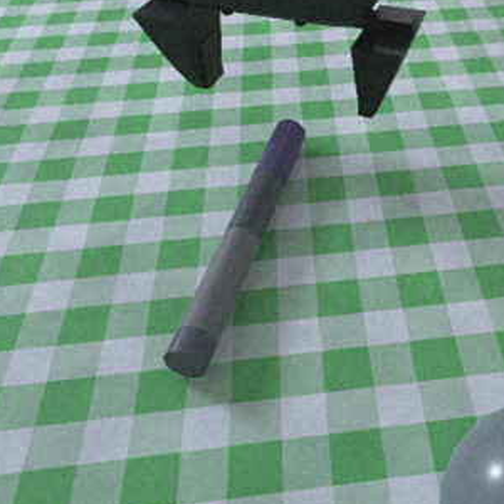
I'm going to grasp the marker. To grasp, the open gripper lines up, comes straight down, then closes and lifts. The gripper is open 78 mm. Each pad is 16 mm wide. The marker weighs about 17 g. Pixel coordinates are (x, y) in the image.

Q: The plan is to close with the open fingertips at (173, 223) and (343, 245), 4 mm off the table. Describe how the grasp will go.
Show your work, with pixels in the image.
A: Way in: clear.
The fingers overlap it by 12 mm from their tips.
Width at the pads: 15 mm
Once gripped, the pads press on it head-on.
Weight: about 17 g
Center of mass: (247, 227), 0 mm horizontally from the middle of where it's gripped
The pads can hold that.
Answer: It's held firmly, and lifts cleanly.
